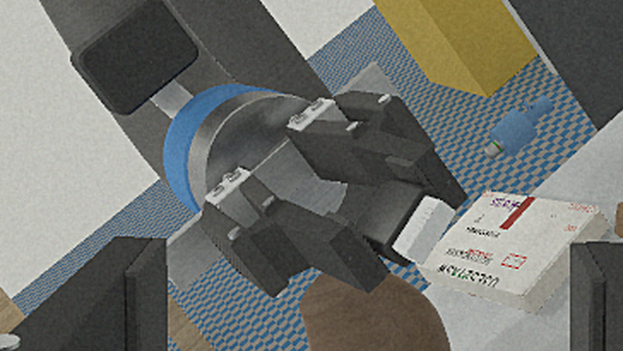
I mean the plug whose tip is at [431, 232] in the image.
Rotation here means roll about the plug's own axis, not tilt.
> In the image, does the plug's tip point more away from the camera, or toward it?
toward
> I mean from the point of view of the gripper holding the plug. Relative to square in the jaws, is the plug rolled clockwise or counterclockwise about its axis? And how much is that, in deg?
clockwise, 14 degrees
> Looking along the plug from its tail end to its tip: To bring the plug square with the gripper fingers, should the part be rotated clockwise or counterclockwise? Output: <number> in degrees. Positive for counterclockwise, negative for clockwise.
14
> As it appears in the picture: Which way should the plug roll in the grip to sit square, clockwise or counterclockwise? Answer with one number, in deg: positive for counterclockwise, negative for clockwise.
-14
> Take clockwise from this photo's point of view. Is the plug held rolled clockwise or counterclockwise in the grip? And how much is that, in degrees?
counterclockwise, 14 degrees
